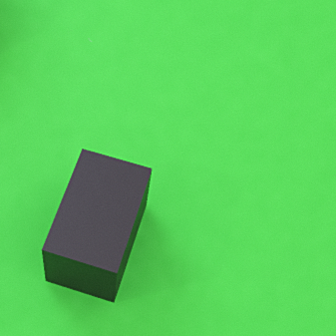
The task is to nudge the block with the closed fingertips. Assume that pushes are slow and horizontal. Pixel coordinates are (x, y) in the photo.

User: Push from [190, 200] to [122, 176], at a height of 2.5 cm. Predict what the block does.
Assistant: It slides, and turns counterclockwise by about 35° (seen from above).
